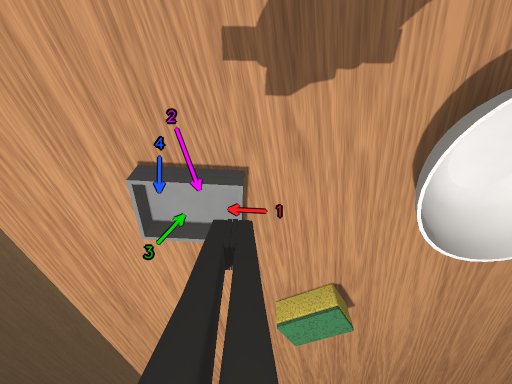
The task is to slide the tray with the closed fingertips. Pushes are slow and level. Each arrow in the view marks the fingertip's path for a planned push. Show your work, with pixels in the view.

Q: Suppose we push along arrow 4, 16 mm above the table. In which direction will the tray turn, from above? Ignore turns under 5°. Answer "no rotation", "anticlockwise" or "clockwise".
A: Center of mass: (192, 203)
Path: (159, 157) to (159, 191)
Looking along the push, its line passes 30 mm right of the center of mass.
Pushing on the right turns it counterclockwise.
Answer: anticlockwise
